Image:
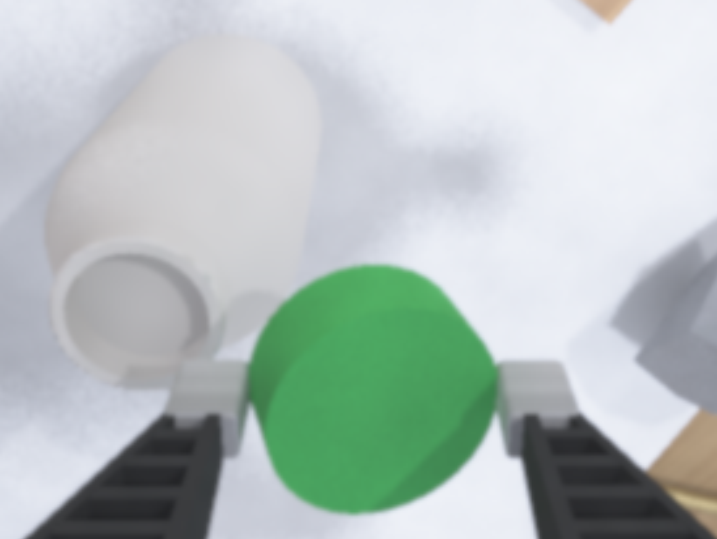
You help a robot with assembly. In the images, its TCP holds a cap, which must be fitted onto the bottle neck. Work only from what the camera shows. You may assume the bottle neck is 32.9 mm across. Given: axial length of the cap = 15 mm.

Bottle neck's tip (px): (136, 318)
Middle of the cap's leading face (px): (359, 364)
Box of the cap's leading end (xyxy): [247, 263, 462, 456]
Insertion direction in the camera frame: [-0.02, -0.39, 0.92]
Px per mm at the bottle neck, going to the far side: 4.6
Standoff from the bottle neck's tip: 17.3 mm
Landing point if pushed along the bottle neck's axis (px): (360, 314)

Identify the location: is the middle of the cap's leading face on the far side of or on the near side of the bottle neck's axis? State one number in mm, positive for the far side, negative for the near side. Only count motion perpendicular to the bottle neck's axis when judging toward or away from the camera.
-11.8

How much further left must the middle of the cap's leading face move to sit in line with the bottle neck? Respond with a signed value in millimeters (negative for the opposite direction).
+40.0

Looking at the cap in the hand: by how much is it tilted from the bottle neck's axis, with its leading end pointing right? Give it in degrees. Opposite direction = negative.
-17
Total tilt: 17°
